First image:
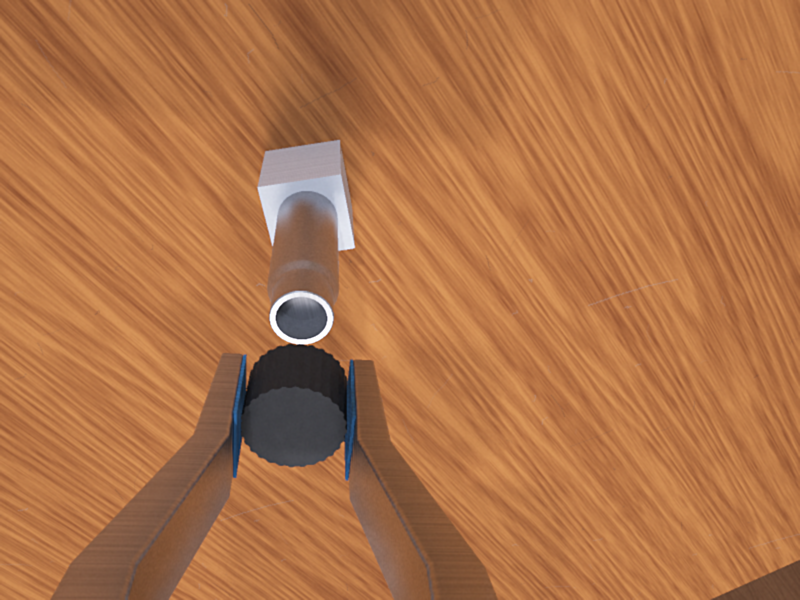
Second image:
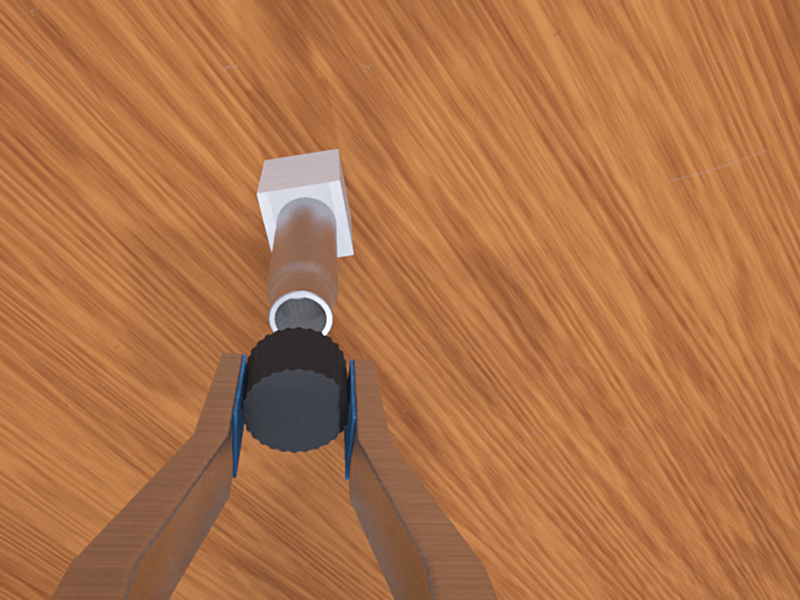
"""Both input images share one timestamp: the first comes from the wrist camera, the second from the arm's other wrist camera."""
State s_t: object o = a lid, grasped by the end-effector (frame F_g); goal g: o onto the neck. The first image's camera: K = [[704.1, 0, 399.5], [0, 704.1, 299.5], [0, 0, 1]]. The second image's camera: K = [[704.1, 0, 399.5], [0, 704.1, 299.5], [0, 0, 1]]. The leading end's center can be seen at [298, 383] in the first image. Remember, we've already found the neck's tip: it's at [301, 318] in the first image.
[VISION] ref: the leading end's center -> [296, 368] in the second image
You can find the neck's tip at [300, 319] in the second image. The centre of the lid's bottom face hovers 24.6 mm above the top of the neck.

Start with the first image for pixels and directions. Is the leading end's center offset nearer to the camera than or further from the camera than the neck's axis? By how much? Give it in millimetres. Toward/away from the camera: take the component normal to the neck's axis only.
further, 1.8 mm
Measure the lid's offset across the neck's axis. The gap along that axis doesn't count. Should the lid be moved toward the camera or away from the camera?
toward the camera
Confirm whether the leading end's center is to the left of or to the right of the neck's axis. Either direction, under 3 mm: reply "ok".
ok
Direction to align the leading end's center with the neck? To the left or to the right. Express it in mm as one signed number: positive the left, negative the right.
0.2
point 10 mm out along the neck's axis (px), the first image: [300, 340]
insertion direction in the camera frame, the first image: [-0.08, -0.53, 0.84]
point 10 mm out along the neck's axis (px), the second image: [299, 340]
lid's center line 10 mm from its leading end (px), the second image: [296, 395]
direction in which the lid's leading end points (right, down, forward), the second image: [-0.12, -0.51, 0.85]
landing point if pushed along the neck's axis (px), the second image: [300, 313]
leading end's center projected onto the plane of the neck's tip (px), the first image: [302, 324]
